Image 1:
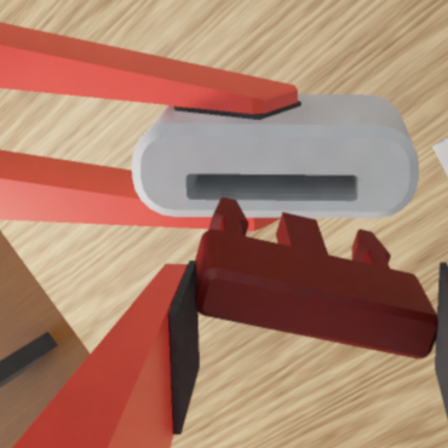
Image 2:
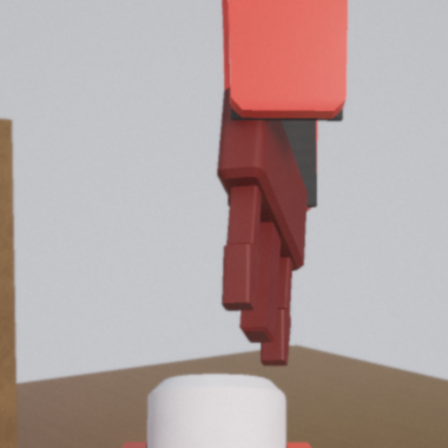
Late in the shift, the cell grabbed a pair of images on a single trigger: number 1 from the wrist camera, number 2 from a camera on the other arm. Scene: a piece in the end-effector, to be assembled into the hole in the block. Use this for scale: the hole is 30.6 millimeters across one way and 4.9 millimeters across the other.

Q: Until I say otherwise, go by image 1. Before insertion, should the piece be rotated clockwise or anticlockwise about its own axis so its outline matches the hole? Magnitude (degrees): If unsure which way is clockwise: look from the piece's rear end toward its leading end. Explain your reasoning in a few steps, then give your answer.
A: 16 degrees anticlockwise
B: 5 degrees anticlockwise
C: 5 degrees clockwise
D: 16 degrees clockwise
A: Across its leading end, its midline runs from (217, 207) to (370, 243)
Matched to the hole, that would run from (215, 228) to (374, 222)
So it's rolled about 16° clockwise
Final answer: A
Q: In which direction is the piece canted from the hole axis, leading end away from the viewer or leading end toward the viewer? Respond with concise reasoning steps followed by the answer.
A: Leading end at (295, 225)
30 mm back along its center line: (318, 305)
If it were straight, that would be at (290, 292)
The difference has a component of 10.6 px away from the viewer
At about 6.74 px/mm, that's 10.6 / 6.74 = 1.6 mm
Its rear end leans asin(1.6 / 30) = 3° that way, so its leading end points toward the viewer
Final answer: Toward
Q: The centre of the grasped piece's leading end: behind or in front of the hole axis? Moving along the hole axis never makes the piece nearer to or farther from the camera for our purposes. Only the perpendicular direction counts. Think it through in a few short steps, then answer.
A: Image 1: leading end at (295, 225), hole at (272, 187)
Image 2: leading end at (257, 337), hole at (233, 403)
Let g be the gap along the axis, d the offset away from image 1's camera, and s the offset to the right in image 1
s ≈ 4.9 mm
In image 1 it looks 5.6 mm out along the axis: 0.27 g + 0.96 d - 0.05 s = 5.6
In image 2 it looks 10.1 mm out along the axis: 0.99 g + 0.02 d - 0.15 s = 10.1
Solving: g = 10.9 mm, d = 3.0 mm
Final answer: Behind
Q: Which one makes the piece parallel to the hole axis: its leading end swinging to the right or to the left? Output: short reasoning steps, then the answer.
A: Leading end at (295, 225)
30 mm back along its center line: (318, 305)
If it were straight, that would be at (290, 292)
The difference has a component of 30.1 px to the right
At about 7.24 px/mm, that's 30.1 / 7.24 = 4.2 mm
Its rear end leans asin(4.2 / 30) = 8° that way, so its leading end points to the left
Final answer: Right
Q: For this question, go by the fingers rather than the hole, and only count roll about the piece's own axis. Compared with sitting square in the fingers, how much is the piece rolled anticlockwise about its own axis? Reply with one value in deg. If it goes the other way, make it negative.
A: -16
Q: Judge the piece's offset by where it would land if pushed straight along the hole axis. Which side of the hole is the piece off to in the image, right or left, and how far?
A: Right, 4.9 mm
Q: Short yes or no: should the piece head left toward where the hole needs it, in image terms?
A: Yes
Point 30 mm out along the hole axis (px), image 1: (262, 241)
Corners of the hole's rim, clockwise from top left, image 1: (185, 173), (358, 175), (357, 201), (186, 199)
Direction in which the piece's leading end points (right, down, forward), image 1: [-0.15, -0.35, 0.92]
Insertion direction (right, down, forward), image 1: [-0.02, -0.29, 0.96]
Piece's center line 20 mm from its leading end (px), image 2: (264, 219)
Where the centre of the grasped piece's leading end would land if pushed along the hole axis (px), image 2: (257, 408)
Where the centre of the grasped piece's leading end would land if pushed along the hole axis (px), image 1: (297, 207)
